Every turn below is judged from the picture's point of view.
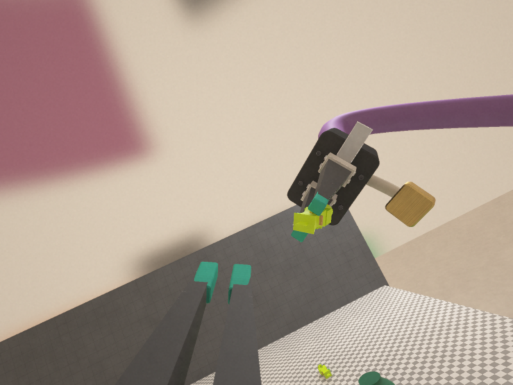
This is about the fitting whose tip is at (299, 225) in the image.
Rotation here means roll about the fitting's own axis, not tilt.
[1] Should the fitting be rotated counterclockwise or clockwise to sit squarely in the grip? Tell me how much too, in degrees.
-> 28° clockwise
